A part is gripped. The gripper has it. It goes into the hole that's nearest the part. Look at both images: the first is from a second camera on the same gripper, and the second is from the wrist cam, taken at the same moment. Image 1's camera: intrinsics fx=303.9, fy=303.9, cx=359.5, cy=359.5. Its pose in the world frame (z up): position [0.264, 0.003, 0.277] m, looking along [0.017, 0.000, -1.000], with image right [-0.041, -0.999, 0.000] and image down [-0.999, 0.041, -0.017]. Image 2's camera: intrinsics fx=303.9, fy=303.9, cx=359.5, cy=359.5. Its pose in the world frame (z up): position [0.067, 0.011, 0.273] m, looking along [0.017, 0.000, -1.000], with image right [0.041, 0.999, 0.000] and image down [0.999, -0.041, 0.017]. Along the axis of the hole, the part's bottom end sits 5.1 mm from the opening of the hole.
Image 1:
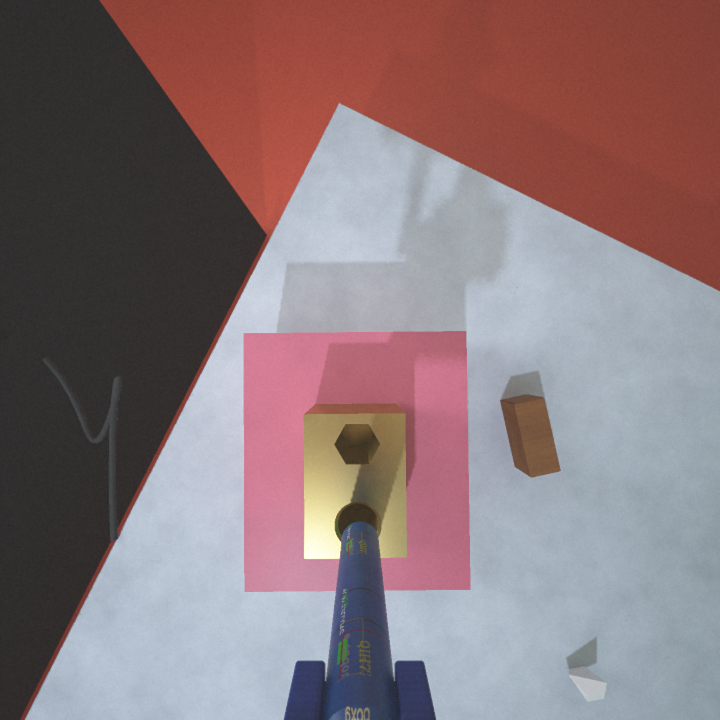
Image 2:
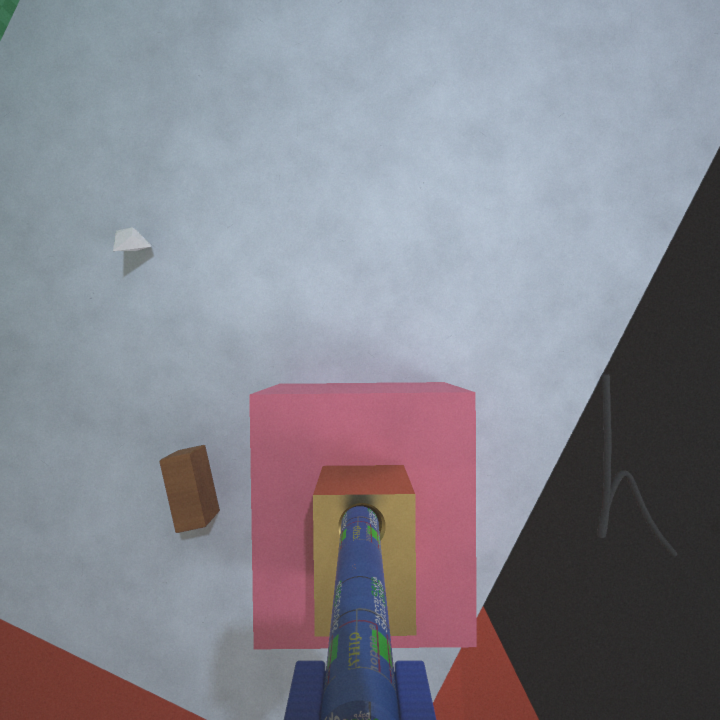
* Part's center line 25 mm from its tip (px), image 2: (359, 551)

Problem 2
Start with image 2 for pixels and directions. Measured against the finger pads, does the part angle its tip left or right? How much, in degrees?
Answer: 0.0 deg
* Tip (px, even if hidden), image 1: (360, 538)
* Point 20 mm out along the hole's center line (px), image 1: (357, 545)
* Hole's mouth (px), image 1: (357, 525)
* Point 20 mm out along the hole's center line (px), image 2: (362, 547)
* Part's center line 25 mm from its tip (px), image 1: (360, 566)

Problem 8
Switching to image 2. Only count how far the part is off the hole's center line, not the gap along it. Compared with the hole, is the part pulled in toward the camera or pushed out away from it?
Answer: Pulled in

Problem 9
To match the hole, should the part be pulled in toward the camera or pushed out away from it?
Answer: Pushed out
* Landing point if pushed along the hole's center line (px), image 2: (359, 518)
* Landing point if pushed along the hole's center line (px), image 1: (360, 534)
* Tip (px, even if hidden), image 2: (359, 522)

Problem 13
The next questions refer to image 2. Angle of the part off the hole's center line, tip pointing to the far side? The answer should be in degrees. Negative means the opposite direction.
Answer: -1.2

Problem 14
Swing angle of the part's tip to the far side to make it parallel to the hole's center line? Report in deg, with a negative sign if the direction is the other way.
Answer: 1.2
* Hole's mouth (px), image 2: (362, 526)

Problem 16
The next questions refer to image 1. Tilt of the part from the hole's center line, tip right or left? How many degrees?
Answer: 0.0 deg
